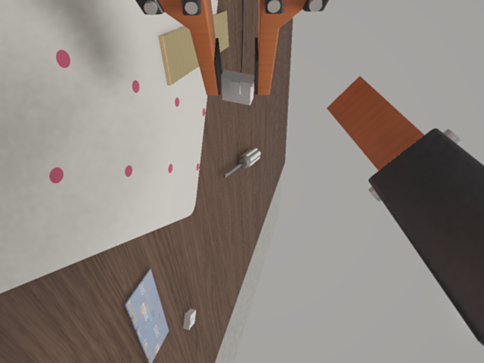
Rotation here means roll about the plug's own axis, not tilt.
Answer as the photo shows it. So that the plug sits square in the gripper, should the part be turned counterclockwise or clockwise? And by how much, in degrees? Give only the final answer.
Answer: 15° counterclockwise
